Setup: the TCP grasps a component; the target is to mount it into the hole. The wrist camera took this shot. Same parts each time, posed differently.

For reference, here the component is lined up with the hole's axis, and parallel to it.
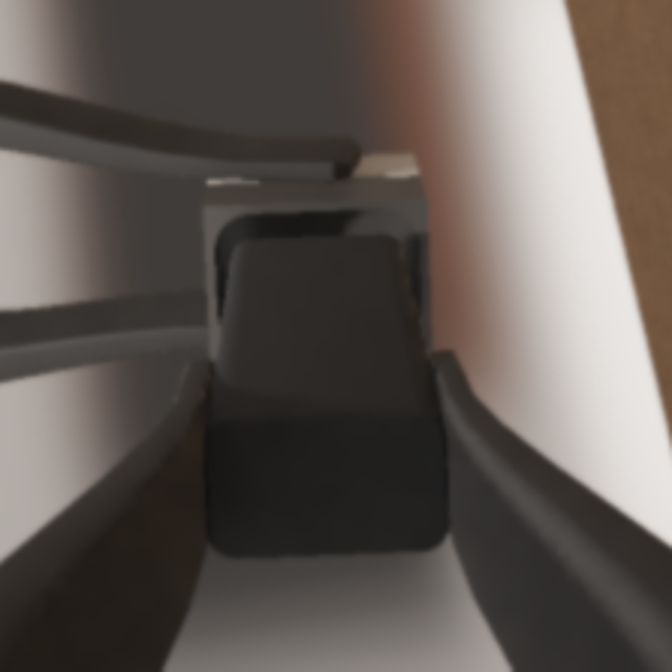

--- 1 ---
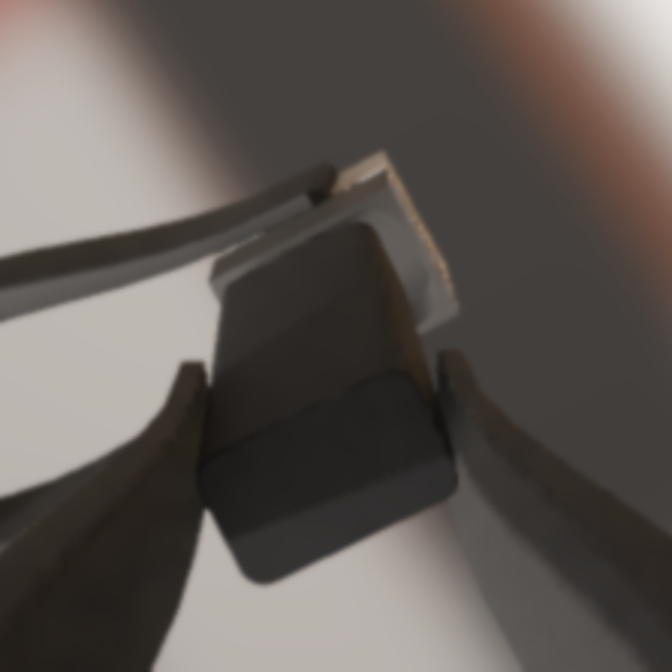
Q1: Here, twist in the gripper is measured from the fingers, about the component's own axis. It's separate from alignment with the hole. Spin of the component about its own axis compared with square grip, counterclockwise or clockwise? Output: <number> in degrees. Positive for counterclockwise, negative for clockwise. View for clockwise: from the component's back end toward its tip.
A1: 24
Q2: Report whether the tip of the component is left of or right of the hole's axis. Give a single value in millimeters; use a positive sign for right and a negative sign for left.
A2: -2.9
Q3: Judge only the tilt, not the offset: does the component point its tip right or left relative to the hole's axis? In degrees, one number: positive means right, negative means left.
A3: -2
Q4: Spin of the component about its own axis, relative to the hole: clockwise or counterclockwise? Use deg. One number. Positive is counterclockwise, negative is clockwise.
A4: -2
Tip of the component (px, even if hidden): [314, 297]
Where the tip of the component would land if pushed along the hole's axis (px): [314, 261]
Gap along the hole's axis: 15.5 mm

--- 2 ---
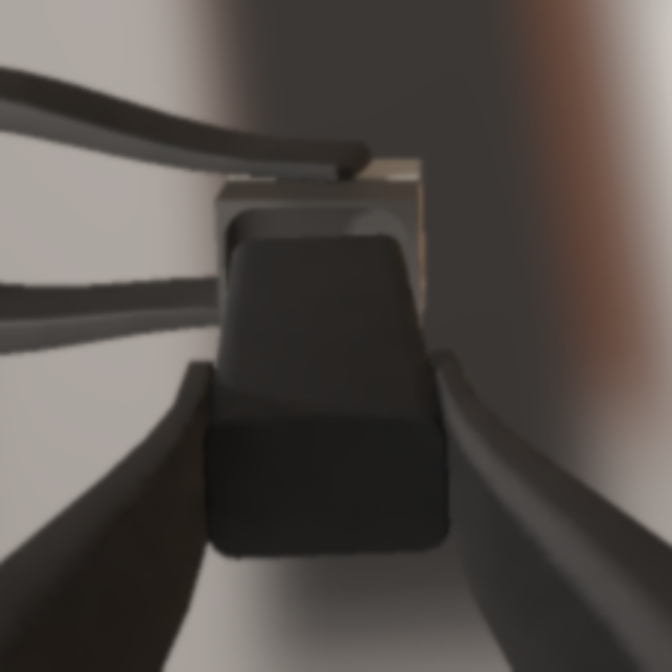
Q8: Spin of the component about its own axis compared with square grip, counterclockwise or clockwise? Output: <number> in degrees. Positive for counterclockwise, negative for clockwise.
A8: 0
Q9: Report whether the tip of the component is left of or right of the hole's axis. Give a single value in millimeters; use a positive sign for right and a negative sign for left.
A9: 1.0
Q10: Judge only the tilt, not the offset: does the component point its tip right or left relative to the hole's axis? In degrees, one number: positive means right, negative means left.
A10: -7
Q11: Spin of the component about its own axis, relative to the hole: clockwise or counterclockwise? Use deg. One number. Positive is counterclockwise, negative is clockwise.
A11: 0
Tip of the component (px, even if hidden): [318, 286]
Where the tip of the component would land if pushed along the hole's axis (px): [333, 236]
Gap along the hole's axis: 20.3 mm

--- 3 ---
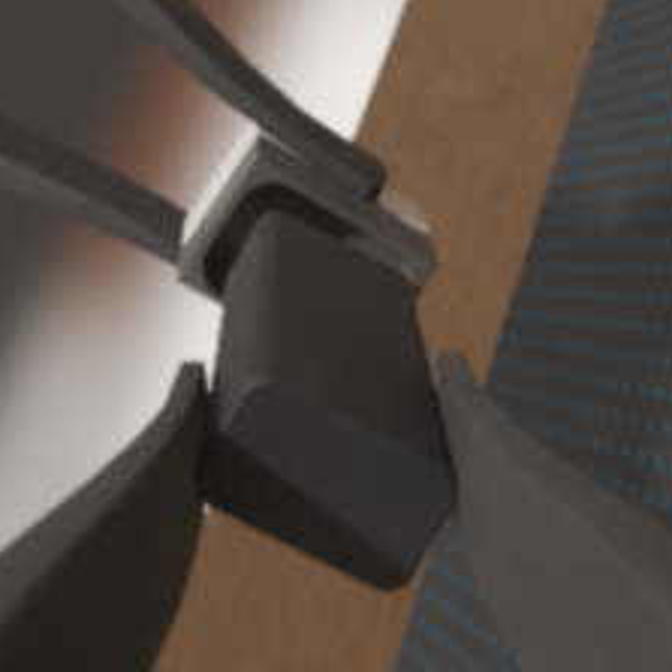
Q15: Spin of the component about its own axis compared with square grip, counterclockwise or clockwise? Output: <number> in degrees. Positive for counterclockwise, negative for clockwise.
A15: -30
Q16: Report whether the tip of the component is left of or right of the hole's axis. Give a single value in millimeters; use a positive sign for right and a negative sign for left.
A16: 1.4
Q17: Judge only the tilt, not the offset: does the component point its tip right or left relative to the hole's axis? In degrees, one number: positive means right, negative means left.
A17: 1
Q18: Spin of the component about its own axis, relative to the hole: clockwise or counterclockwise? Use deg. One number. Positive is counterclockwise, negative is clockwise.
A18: 5
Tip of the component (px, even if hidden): [318, 286]
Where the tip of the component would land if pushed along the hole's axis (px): [316, 260]
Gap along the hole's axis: 8.3 mm

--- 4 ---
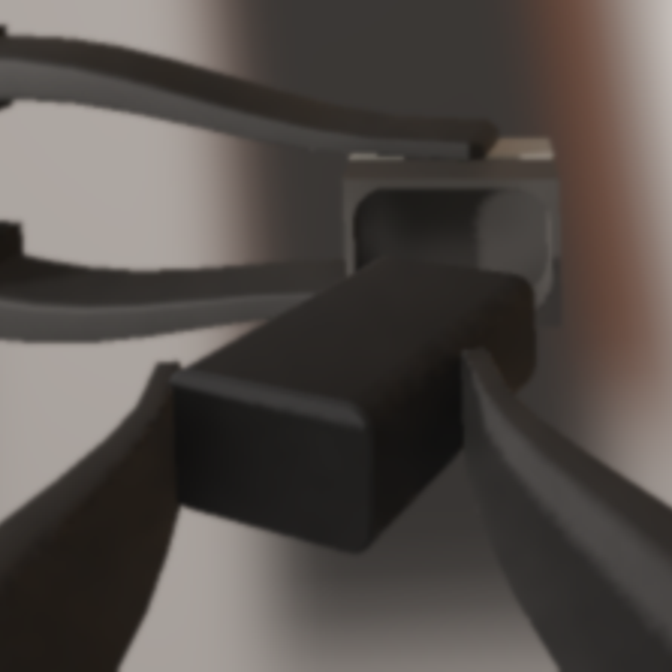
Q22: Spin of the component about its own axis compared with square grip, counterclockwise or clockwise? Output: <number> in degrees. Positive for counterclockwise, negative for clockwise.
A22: -2
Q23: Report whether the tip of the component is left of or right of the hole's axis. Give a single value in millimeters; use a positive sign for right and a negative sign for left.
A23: 0.3
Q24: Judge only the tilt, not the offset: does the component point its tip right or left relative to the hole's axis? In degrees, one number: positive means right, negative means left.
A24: 21
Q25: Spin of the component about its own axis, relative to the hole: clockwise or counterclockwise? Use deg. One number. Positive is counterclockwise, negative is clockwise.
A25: 0
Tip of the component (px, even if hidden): [451, 317]
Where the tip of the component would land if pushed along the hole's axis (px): [452, 275]
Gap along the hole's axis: 15.1 mm

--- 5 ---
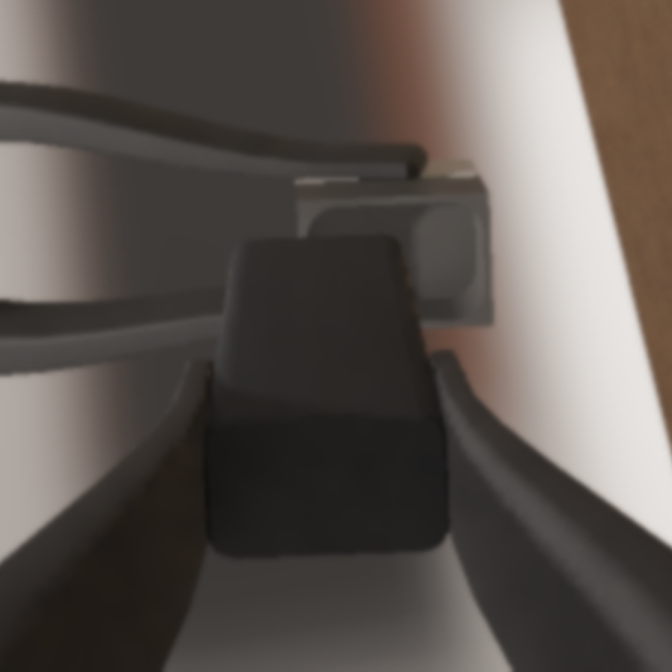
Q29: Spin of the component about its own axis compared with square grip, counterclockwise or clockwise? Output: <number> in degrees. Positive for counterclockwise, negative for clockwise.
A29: 0
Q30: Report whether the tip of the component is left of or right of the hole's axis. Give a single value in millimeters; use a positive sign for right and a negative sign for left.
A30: -12.4
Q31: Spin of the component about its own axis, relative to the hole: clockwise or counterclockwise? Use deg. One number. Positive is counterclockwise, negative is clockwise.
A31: 0
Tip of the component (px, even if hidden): [318, 286]
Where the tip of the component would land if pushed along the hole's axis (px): [316, 221]
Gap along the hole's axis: 30.2 mm
